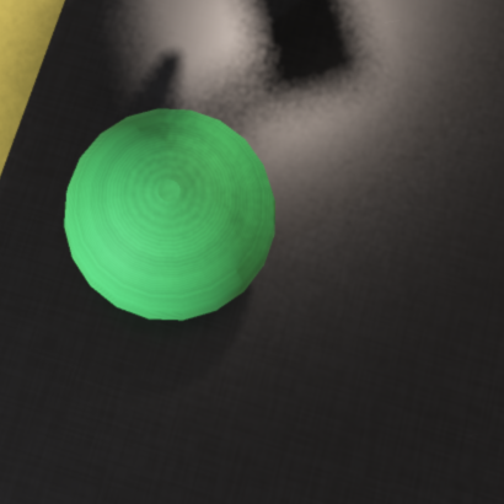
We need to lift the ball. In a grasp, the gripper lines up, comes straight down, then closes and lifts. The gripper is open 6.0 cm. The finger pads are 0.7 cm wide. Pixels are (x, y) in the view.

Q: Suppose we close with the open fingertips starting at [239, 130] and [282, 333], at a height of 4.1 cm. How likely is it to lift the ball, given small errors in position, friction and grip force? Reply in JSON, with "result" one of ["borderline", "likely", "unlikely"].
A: {"result": "unlikely"}
